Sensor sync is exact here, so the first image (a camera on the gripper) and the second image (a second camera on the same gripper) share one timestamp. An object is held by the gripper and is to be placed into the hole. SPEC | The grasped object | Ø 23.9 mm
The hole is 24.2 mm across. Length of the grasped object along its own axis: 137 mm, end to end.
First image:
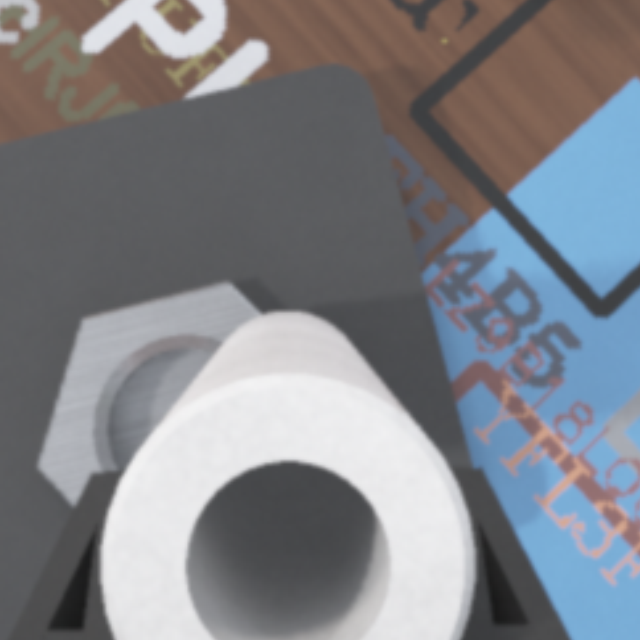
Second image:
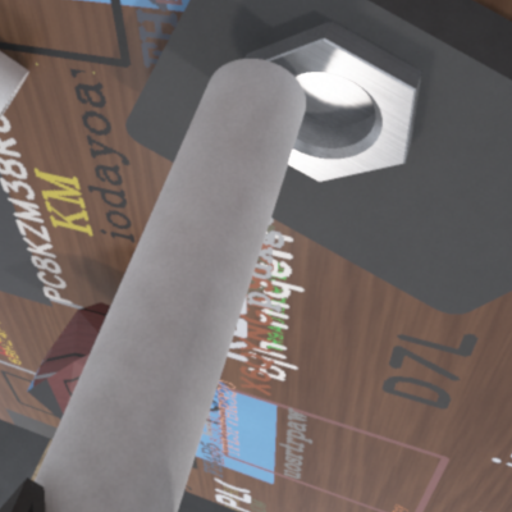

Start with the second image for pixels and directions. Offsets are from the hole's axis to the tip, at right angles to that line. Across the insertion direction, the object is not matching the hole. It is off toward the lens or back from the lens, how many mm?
Toward the lens, 2.0 mm.
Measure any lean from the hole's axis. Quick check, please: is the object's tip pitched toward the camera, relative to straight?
No
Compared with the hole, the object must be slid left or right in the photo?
Right
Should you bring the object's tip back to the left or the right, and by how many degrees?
The right, 3°
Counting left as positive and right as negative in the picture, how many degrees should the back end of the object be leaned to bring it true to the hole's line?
3°
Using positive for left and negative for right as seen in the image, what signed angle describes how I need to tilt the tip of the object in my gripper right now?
-3°
